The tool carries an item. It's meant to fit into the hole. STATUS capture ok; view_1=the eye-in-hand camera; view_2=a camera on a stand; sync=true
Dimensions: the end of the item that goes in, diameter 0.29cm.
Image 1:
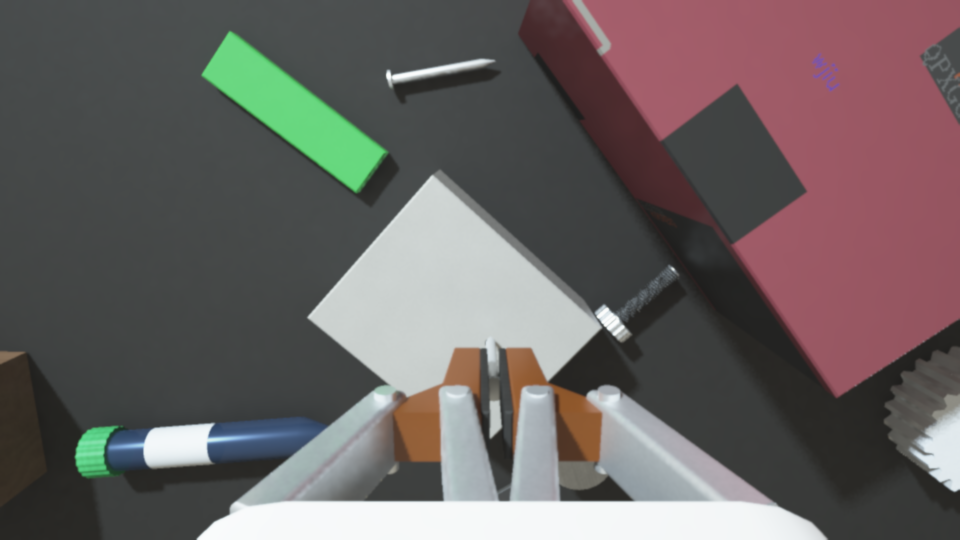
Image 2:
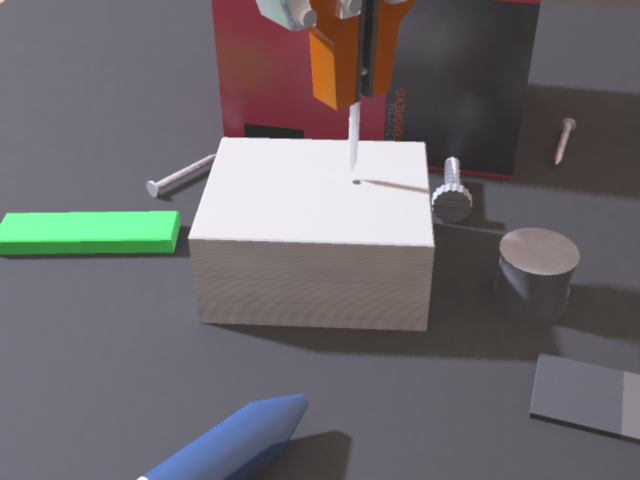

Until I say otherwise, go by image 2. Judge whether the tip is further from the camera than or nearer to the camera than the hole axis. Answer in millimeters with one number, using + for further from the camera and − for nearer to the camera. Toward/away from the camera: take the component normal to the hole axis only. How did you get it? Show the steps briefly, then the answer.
Image 2: tip at x=351, y=171, hole at x=357, y=182
Image 1: tip at x=490, y=337, hole at x=490, y=343
Let g be the gap along the axis, d the offset away from image 2's camera, and s the offset to the right in image 2
s ≈ -1.8 mm
In image 2 it looks 3.3 mm out along the axis: 0.85 g + 0.53 d = 3.3
In image 1 it looks -1.9 mm out along the axis: 0.34 g - 0.67 d + 0.66 s = -1.9
Solving: g = 2.4 mm, d = 2.3 mm
Final answer: 2.3
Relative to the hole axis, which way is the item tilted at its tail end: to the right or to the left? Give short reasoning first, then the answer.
Tip at x=351, y=171
20 mm back along its center line: x=354, y=115
If it were straight, that would be at x=352, y=114
The difference has a component of 1.9 px to the right
At about 3.31 px/mm, that's 1.9 / 3.31 = 0.6 mm
Its tail end leans asin(0.6 / 20) = 2° that way, so its tip points to the left
Final answer: right
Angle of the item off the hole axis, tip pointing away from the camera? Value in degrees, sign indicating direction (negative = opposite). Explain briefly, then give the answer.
Tip at x=351, y=171
20 mm back along its center line: x=354, y=115
If it were straight, that would be at x=352, y=114
The difference has a component of 0.8 px nearer to the camera
At about 1.53 px/mm, that's 0.8 / 1.53 = 0.5 mm
Its tail end leans asin(0.5 / 20) = 1° that way, so its tip points further from the camera
Final answer: 1
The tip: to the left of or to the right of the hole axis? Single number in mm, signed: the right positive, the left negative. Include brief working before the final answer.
Tip at x=351, y=171, hole at x=357, y=182
Gap along the axis ≈ 2.5 mm
Pushed straight in, it lands at x=351, y=178
Its miss has a component of 5.7 px to the left
Scale that way ≈ 3.14 px/mm
Offset = 5.7 / 3.14 = 1.8 mm
Final answer: -1.8
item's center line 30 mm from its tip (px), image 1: x=493, y=379
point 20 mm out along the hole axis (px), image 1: x=491, y=367
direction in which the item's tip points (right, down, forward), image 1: [0.00, -0.26, 0.97]
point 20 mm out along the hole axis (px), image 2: x=358, y=125
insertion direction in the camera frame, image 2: [0.01, 0.81, 0.59]
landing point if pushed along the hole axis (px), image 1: x=490, y=334
